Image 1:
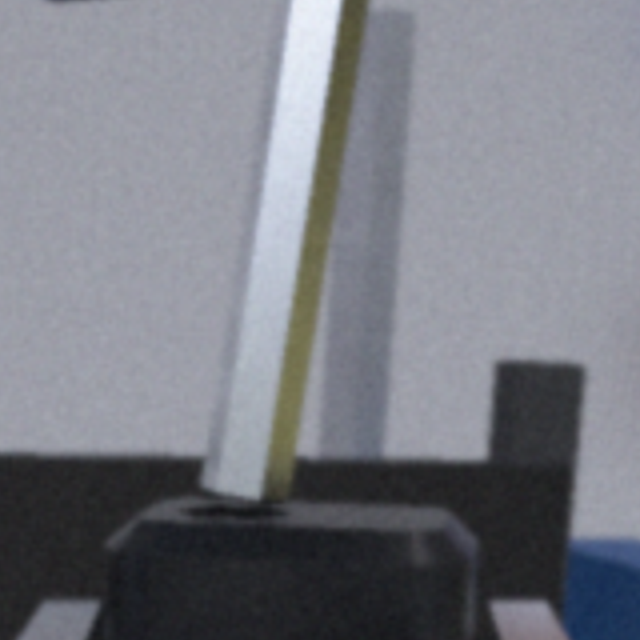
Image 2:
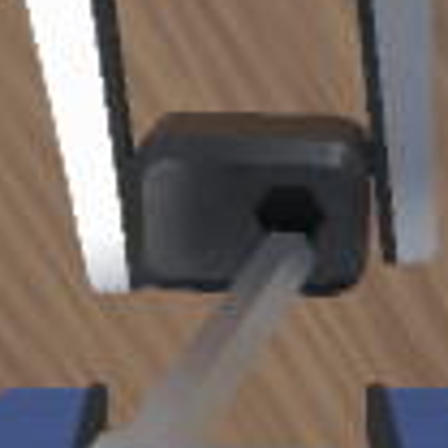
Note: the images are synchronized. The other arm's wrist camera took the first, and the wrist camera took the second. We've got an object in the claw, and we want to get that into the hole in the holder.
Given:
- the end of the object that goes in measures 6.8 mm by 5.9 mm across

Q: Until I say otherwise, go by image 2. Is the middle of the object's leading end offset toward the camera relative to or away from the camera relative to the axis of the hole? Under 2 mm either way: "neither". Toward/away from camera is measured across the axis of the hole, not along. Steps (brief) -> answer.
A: Image 2: tip at (287, 257), hole at (289, 220)
Image 1: tip at (243, 498), hole at (233, 511)
Let g be the gap along the axis, d the offset away from image 2's camera, and s the offset to the right in image 2
s ≈ 0.9 mm
In image 2 it looks 3.8 mm out along the axis: 0.26 g + 0.96 d - 0.01 s = 3.8
In image 1 it looks 1.0 mm out along the axis: 0.99 g + 0.12 d + 0.05 s = 1.0
Solving: g = 0.5 mm, d = 3.8 mm
So: Away
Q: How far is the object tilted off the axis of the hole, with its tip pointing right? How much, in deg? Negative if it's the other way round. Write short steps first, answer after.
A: Tip at (287, 257)
30 mm back along its center line: (219, 357)
If it were straight, that would be at (264, 346)
The difference has a component of 40.0 px left
At about 10.81 px/mm, that's 40.0 / 10.81 = 3.7 mm
Its rear end leans asin(3.7 / 30) = 7° that way, so its tip points right
So: 7
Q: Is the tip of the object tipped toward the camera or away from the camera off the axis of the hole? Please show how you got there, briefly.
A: Tip at (287, 257)
30 mm back along its center line: (219, 357)
If it were straight, that would be at (264, 346)
The difference has a component of 23.4 px away from the camera
At about 10.18 px/mm, that's 23.4 / 10.18 = 2.3 mm
Its rear end leans asin(2.3 / 30) = 4° that way, so its tip points toward the camera
So: Toward
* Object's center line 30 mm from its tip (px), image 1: (307, 99)
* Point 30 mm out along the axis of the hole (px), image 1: (238, 94)
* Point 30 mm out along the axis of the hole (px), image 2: (265, 303)
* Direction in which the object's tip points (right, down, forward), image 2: [0.24, -0.40, 0.89]
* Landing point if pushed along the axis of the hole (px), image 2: (287, 255)
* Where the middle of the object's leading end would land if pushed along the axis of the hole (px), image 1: (243, 505)
